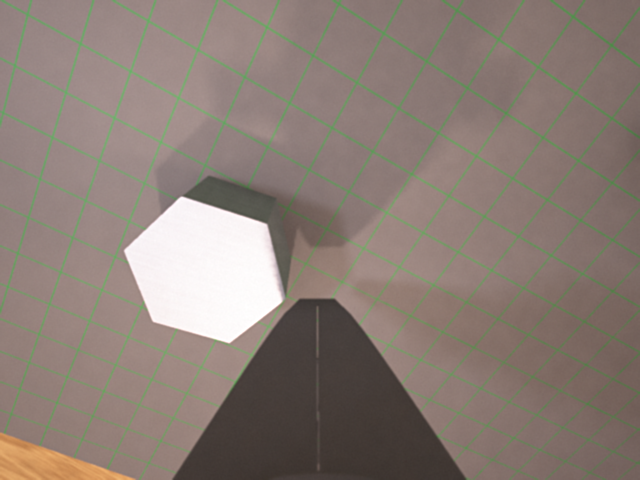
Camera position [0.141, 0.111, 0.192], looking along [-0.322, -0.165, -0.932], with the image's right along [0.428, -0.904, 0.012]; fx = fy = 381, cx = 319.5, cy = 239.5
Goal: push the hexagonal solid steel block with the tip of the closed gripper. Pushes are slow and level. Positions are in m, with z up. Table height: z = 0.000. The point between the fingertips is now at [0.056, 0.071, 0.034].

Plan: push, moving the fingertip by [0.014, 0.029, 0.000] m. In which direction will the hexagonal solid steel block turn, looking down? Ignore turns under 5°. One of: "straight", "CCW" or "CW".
CCW

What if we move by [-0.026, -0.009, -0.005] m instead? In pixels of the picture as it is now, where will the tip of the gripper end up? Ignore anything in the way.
[311, 345]

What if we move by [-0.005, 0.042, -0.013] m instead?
[235, 268]

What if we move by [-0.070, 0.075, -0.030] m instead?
[147, 325]

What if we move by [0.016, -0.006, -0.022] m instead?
[340, 262]
